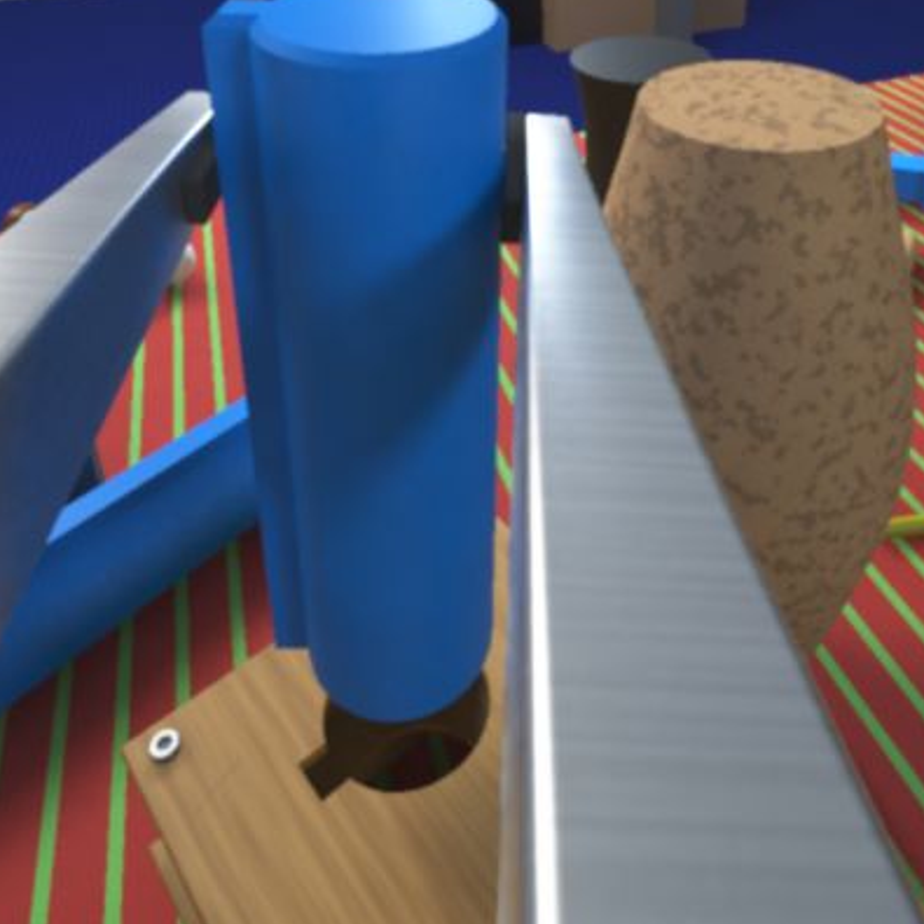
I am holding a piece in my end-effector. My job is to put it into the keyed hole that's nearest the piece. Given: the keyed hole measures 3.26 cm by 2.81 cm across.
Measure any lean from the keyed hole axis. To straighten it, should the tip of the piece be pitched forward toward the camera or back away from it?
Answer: The tip should be pitched forward toward the camera.
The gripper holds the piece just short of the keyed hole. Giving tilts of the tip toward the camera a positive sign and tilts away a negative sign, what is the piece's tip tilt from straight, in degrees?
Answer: -2.5°
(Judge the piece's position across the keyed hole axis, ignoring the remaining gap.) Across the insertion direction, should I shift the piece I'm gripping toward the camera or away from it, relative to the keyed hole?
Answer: I should shift it away from the camera.
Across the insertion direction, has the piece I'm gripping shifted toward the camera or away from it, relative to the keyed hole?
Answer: It has shifted toward the camera.
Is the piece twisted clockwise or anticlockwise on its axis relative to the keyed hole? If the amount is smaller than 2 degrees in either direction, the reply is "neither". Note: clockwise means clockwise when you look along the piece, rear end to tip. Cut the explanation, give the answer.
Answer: Clockwise
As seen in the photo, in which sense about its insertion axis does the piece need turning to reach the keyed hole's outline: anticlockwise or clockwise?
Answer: anticlockwise
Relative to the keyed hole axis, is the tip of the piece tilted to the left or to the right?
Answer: Left
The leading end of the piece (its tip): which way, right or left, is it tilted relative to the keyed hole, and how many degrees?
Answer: Left, 2.6°
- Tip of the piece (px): (402, 634)
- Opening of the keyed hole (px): (407, 703)
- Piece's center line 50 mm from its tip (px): (393, 376)
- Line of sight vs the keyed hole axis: 35.4 degrees
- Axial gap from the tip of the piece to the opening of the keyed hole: 23.5 mm
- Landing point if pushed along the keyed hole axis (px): (412, 736)
